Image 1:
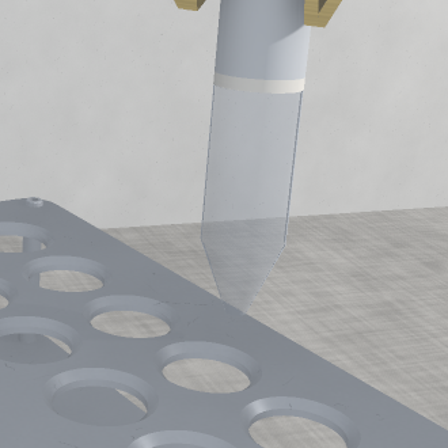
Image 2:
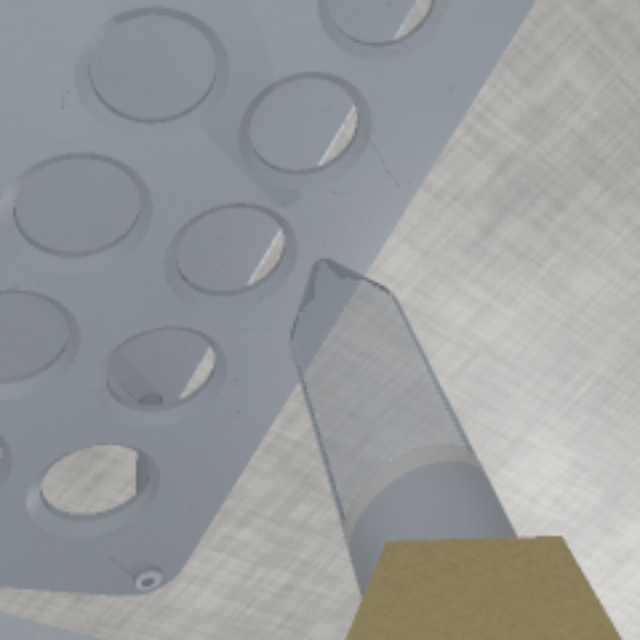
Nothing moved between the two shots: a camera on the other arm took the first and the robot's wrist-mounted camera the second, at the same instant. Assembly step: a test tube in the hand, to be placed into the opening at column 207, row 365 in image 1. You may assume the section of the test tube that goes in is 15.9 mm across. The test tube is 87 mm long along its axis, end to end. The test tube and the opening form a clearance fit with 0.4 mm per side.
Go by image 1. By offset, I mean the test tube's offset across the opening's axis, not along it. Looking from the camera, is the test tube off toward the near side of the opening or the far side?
Far side
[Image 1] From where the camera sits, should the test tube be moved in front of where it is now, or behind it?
in front
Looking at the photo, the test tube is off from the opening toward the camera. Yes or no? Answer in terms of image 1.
No
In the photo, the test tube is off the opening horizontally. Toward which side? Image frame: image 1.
The right side
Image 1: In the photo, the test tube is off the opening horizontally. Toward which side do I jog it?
The left side
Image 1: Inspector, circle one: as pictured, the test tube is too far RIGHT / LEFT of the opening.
Right
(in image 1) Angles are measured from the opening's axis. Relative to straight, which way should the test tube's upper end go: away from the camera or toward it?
Its upper end should go toward the camera.
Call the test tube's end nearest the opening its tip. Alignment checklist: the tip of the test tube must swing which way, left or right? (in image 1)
left
